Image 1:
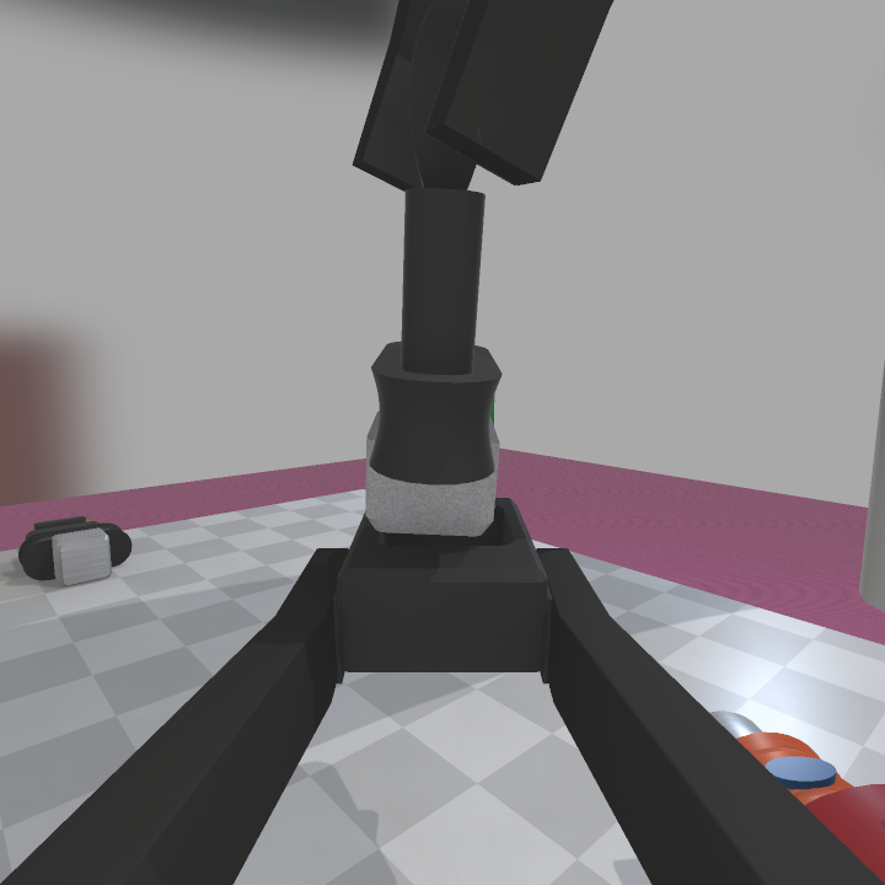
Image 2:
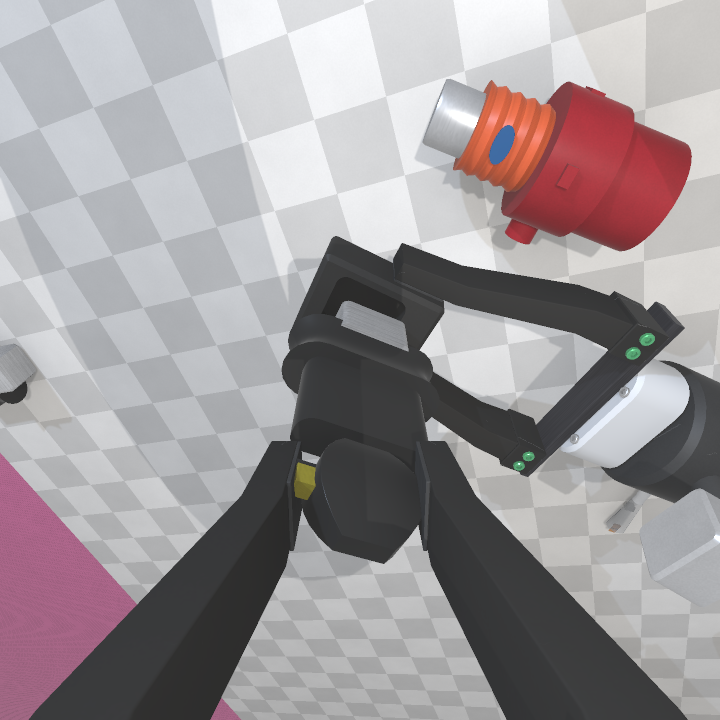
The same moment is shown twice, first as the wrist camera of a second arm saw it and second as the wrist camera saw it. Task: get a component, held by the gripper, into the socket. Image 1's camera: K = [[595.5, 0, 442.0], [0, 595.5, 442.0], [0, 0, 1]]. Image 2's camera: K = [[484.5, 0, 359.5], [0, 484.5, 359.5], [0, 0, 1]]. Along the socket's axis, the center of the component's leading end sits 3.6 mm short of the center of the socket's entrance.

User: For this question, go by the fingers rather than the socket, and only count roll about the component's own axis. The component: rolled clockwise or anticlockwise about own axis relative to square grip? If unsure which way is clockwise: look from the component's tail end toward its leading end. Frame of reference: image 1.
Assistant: Clockwise

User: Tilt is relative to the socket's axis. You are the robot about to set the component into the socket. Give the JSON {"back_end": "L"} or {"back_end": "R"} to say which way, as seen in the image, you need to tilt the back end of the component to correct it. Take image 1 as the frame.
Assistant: {"back_end": "L"}

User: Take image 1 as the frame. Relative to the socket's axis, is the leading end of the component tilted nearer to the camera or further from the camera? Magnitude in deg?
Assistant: Further, 6°

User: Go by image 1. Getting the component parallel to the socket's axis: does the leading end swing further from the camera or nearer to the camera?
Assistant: Nearer

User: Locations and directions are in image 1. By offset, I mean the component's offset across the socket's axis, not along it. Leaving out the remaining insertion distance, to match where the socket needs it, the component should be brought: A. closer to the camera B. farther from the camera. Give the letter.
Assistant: B
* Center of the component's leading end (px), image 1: (429, 512)
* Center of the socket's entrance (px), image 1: (445, 523)
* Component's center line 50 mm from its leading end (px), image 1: (440, 290)
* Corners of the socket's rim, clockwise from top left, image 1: (387, 504), (502, 504), (516, 545), (374, 545)
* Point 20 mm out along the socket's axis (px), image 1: (445, 440)
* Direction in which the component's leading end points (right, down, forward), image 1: [-0.05, 0.96, 0.28]
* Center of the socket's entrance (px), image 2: (359, 319)
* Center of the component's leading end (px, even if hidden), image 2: (361, 333)
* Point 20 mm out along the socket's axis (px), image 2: (353, 345)
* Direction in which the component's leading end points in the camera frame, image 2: [0.00, -0.57, 0.82]
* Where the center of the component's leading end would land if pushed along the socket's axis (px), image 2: (362, 329)
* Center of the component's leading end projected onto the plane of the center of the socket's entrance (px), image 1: (429, 527)
